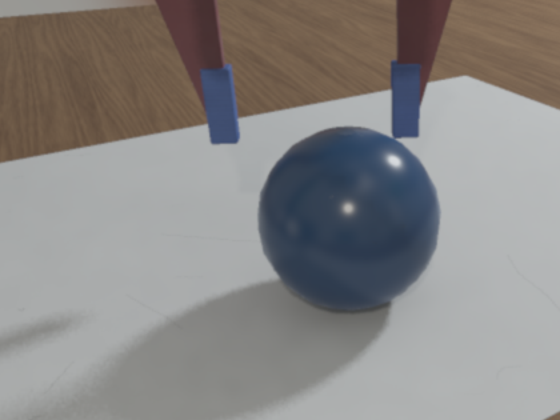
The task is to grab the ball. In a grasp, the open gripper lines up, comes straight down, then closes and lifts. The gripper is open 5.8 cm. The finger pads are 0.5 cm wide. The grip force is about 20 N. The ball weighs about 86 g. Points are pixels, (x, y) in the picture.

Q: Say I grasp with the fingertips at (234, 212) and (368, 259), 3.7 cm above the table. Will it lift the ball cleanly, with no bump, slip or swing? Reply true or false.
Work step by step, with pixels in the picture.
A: Way in: clear.
The fingers overlap it by 1.7 cm from their tips.
They only catch its edge, so the first finger pushes it aside.
Answer: false
